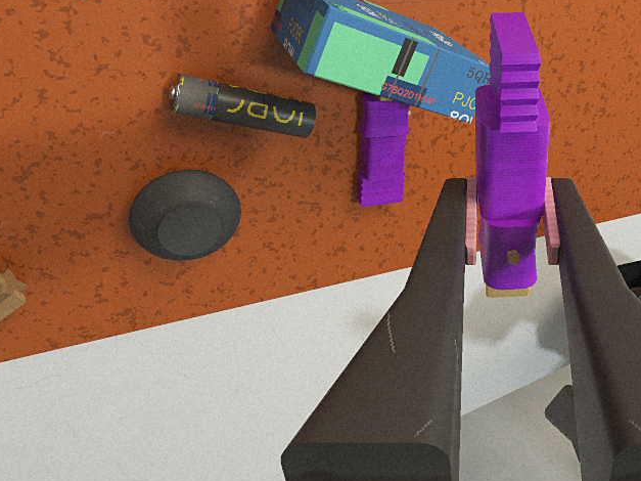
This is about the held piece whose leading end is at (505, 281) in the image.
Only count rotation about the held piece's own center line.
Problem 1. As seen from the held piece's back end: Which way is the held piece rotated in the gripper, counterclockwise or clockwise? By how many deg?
5 deg counterclockwise

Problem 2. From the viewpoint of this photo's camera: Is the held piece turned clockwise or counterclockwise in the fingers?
Counterclockwise
